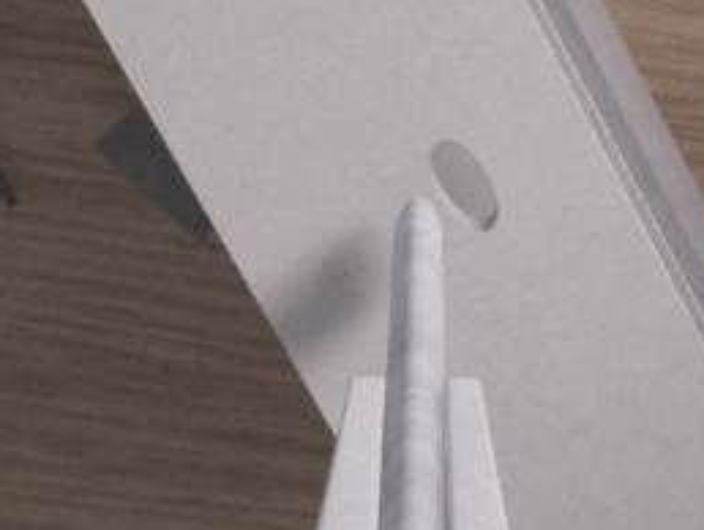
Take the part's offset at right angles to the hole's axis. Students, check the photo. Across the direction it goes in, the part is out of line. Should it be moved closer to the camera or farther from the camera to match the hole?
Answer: Closer
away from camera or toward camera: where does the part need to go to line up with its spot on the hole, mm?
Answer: toward camera, 4.5 mm
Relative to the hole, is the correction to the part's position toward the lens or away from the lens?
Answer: Toward the lens
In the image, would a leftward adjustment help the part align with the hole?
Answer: No
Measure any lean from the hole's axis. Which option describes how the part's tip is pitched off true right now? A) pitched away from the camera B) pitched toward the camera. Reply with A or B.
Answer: B
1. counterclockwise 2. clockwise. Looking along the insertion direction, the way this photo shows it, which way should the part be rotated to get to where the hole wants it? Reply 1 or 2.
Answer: 1
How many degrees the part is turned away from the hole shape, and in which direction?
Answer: 29° clockwise
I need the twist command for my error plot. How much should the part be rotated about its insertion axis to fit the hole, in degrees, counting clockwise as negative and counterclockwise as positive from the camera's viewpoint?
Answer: 29°
